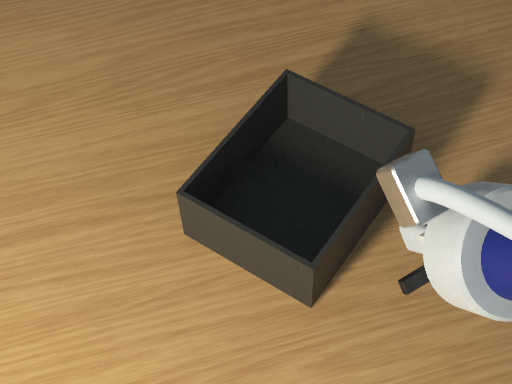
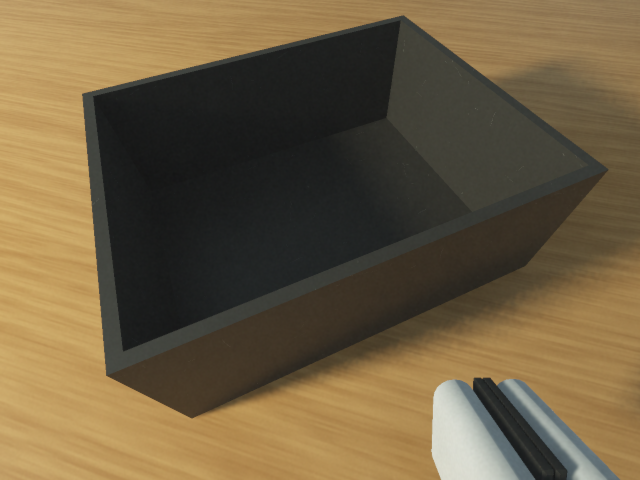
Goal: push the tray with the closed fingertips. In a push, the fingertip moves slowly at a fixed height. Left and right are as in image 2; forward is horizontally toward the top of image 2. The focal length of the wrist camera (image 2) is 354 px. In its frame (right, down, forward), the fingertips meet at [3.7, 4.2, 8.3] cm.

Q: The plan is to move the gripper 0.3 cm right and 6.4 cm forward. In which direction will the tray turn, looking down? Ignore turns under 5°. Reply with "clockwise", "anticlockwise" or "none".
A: anticlockwise

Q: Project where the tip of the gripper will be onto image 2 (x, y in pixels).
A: [437, 210]
